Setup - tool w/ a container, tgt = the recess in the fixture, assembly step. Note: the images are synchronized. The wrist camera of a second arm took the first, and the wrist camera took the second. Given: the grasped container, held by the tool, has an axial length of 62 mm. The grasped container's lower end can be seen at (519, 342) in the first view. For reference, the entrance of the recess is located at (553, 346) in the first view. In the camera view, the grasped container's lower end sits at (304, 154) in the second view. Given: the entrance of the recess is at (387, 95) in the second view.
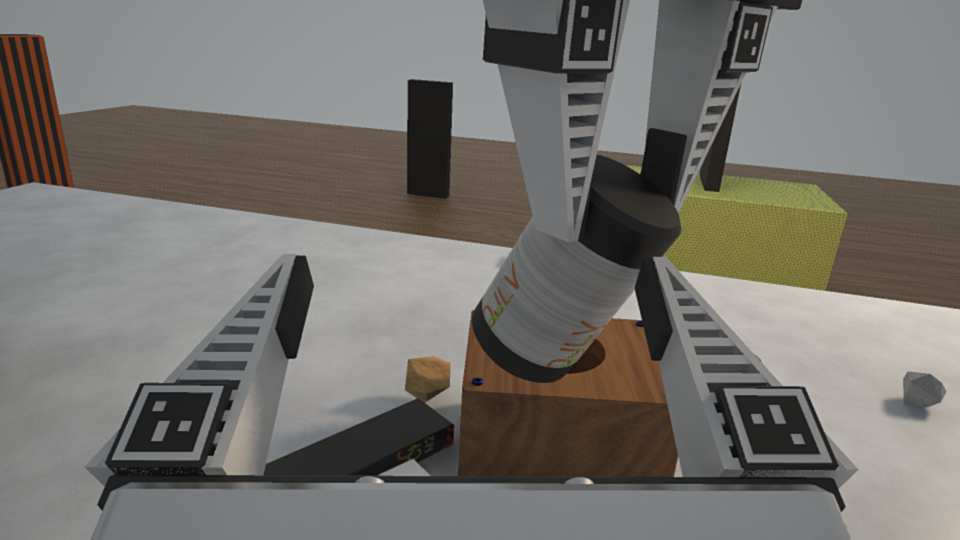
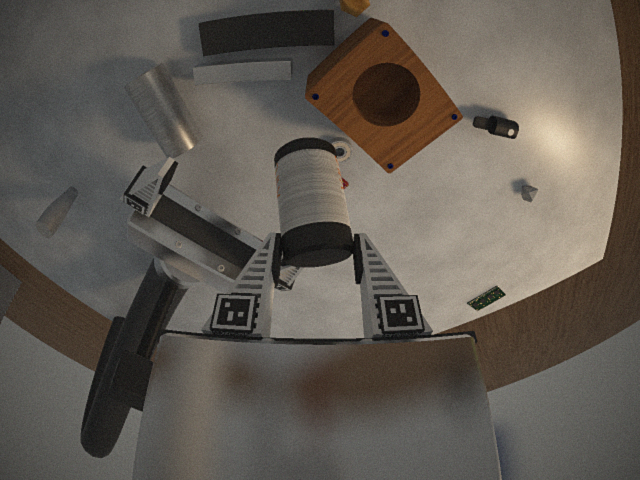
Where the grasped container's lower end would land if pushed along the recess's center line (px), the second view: (306, 132)
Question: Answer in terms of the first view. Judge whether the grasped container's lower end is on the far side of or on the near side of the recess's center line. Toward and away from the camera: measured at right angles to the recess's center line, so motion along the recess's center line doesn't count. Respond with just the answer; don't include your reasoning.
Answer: Near side
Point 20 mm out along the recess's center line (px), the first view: (558, 303)
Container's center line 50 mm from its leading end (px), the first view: (603, 224)
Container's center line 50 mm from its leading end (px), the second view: (316, 235)
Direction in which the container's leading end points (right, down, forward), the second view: [-0.14, -0.94, 0.32]
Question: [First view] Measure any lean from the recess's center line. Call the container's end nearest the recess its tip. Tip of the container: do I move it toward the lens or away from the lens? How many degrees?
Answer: Toward the lens, 12°
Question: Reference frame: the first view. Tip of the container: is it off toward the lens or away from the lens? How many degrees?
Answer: Away from the lens, 12°
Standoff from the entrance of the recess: 30.3 mm
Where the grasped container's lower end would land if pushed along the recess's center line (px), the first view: (512, 421)
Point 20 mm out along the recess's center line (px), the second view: (393, 106)
